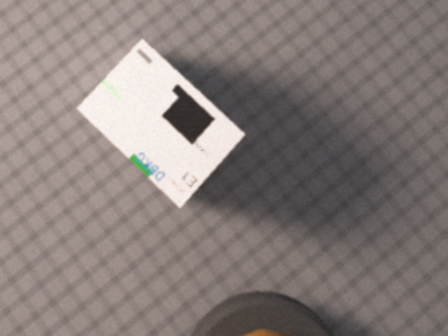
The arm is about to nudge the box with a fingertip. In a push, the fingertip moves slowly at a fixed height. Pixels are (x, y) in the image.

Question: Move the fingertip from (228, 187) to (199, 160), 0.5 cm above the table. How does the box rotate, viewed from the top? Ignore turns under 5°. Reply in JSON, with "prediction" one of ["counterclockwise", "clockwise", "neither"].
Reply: {"prediction": "neither"}
